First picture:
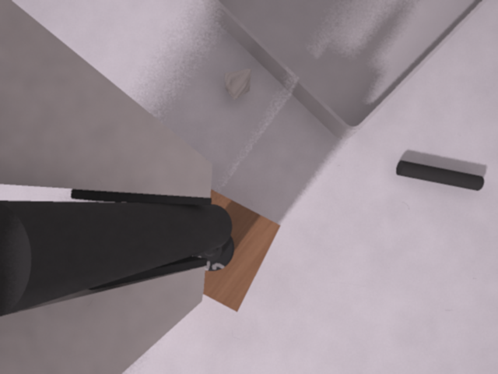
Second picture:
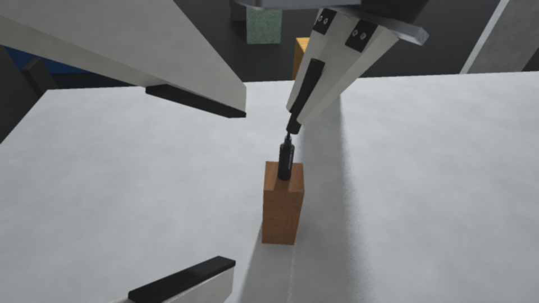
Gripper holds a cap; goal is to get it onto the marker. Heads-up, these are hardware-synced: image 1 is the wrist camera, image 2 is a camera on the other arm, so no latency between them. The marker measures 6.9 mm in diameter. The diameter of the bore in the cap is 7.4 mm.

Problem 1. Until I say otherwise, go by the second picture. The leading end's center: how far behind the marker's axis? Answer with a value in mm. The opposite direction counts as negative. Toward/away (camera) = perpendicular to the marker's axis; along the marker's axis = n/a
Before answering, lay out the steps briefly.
Leading end at (292, 131), marker at (289, 130)
Gap along the axis ≈ 4.2 mm
Pushed straight on, it lands at (291, 135)
Its miss has a component of 4.2 px toward the viewer
Scale that way ≈ 0.75 px/mm
Offset = 4.2 / 0.75 = 5.6 mm
Final answer: -5.6
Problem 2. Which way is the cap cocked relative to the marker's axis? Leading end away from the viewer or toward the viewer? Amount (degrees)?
14° toward
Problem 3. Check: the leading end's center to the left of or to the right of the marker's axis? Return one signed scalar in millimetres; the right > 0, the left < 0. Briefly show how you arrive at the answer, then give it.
Leading end at (292, 131), marker at (289, 130)
Gap along the axis ≈ 4.2 mm
Pushed straight on, it lands at (291, 135)
Its miss has a component of 3.0 px to the right
Scale that way ≈ 1.21 px/mm
Offset = 3.0 / 1.21 = 2.5 mm
Final answer: 2.5
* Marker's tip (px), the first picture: (208, 250)
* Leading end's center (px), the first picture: (211, 226)
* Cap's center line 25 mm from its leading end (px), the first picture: (160, 233)
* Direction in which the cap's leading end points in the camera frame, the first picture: [0.26, 0.05, 0.96]
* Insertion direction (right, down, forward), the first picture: [-0.05, 0.14, 0.99]
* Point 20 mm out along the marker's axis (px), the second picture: (291, 110)
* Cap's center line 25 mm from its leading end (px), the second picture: (302, 103)
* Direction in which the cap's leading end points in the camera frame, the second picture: [-0.28, 0.82, 0.50]
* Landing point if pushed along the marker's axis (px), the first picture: (212, 226)
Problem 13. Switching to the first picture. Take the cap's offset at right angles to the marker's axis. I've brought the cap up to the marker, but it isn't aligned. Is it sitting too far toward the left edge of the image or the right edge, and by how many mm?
The right edge, 0.8 mm
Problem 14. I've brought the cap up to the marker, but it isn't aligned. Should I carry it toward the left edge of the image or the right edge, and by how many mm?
The left edge, 0.8 mm
